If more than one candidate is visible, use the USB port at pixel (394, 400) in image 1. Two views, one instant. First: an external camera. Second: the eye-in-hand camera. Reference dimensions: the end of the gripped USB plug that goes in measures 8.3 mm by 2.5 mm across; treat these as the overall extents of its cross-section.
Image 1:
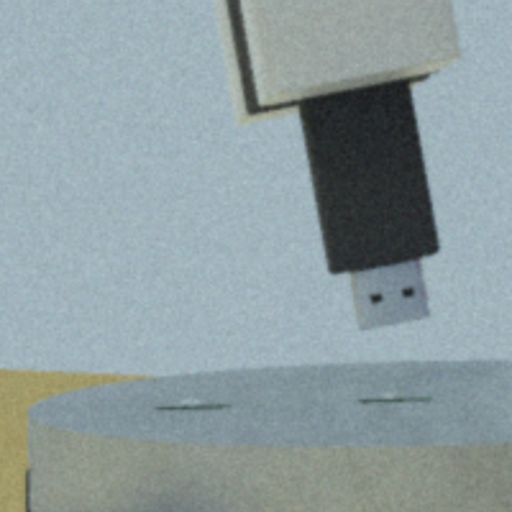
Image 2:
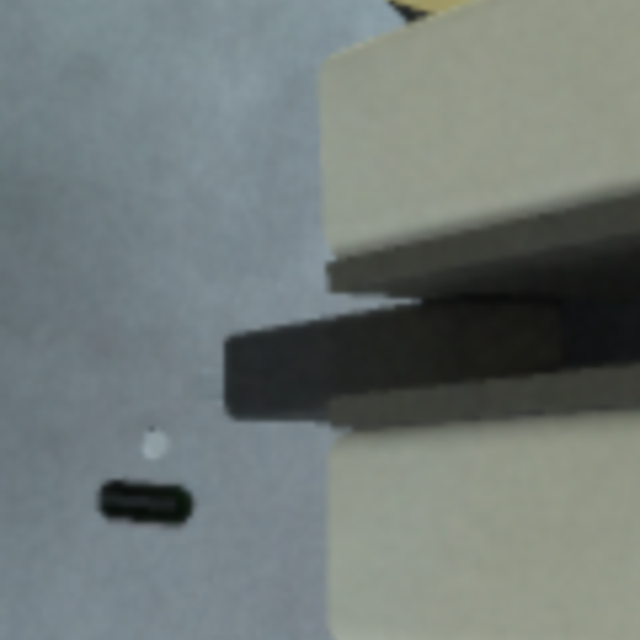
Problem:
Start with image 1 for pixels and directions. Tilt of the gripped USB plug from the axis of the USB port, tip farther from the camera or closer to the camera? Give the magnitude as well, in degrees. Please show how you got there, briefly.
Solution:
If it were straight, the gripped USB plug would be seen about 85° from end-on
It's seen about 90° from end-on
Its back end leans 90 - 85 = 5° farther from the camera, so its tip points closer to the camera
Answer: Closer, 5°
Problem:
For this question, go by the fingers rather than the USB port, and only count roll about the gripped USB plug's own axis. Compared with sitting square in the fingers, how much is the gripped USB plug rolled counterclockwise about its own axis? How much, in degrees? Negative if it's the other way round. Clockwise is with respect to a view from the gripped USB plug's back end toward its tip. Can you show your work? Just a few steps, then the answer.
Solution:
Across its tip, its midline runs from (359, 331) to (431, 317)
Square in the fingers, that would run from (359, 331) to (431, 317)
So it's rolled about 0°
Answer: 0
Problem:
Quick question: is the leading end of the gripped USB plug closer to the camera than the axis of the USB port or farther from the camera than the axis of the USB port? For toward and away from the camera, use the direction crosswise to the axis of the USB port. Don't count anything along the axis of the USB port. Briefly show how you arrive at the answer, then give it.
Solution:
Image 1: tip at (395, 324), USB port at (394, 400)
Image 2: tip at (245, 388), USB port at (146, 503)
Let g be the gap along the axis, d the offset away from image 1's camera, and s the offset to the right in image 1
s ≈ 0.2 mm
In image 1 it looks 8.8 mm out along the axis: 0.99 g + 0.11 d = 8.8
In image 2 it looks -8.8 mm across the axis (down is positive): -1.0 d + 0.04 s = -8.8
Solving: g = 7.9 mm, d = 8.8 mm
Answer: Farther
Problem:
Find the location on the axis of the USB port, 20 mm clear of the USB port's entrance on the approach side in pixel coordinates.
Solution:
(393, 222)
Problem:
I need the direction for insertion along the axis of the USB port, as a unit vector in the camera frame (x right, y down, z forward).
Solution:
[0.05, 0.98, 0.17]
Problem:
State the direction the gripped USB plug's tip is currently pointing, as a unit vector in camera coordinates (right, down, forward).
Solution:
[0.19, 0.98, 0.03]
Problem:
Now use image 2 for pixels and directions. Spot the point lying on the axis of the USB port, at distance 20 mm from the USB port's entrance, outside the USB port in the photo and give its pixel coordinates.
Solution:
(335, 539)
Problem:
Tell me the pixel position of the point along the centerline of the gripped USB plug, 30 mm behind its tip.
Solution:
(528, 351)
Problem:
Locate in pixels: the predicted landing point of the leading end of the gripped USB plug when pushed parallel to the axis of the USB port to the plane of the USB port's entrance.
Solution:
(174, 381)
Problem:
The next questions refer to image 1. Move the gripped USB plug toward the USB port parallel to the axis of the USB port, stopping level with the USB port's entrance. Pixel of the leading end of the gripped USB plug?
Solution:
(395, 391)
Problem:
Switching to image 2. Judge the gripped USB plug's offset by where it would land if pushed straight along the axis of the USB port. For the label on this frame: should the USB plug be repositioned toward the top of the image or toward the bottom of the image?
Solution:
Bottom
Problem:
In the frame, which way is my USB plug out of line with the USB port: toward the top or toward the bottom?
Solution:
top
